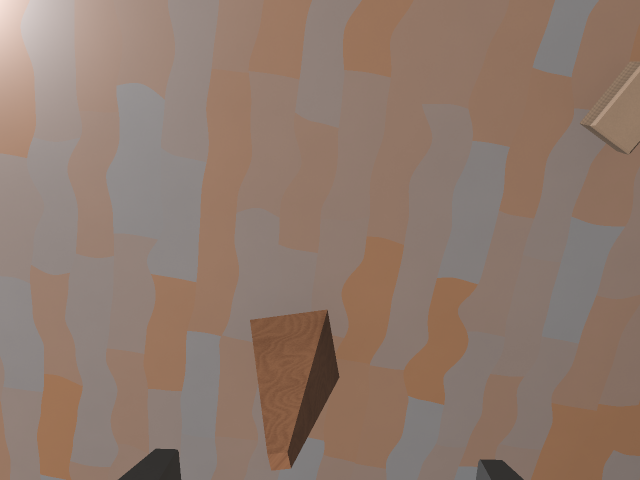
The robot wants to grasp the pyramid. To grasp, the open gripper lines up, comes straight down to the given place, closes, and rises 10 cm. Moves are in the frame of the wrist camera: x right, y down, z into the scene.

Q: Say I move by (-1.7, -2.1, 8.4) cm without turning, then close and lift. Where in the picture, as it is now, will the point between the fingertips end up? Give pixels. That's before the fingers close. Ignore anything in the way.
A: (286, 342)

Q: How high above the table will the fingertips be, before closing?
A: 5.5 cm

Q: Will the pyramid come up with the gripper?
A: No.

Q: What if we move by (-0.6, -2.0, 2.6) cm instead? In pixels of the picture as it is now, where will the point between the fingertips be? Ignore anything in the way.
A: (306, 381)

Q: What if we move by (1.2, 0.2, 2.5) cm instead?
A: (362, 448)

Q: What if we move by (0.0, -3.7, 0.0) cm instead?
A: (327, 345)
